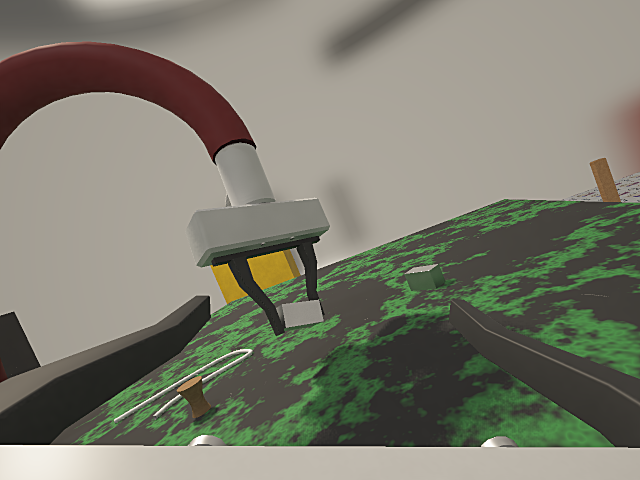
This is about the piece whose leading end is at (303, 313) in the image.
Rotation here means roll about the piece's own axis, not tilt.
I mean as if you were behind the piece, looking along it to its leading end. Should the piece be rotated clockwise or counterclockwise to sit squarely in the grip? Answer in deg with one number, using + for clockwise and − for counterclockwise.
13
